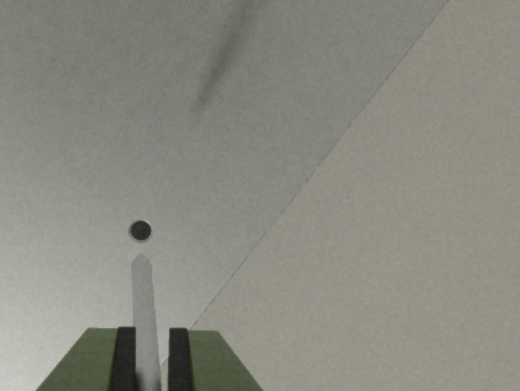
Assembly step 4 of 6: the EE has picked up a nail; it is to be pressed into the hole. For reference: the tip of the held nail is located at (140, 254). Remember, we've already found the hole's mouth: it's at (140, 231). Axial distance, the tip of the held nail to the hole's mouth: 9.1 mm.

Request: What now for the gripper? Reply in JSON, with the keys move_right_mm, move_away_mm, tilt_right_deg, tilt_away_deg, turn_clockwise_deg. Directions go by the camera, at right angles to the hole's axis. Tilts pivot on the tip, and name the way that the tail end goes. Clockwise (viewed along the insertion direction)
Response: {"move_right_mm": 0.0, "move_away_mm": 0.0, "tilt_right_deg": -2, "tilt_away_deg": -1, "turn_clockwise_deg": 0}
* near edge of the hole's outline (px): (141, 221)
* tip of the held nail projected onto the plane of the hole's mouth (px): (141, 231)
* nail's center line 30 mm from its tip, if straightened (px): (138, 369)
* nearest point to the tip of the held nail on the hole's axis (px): (140, 254)
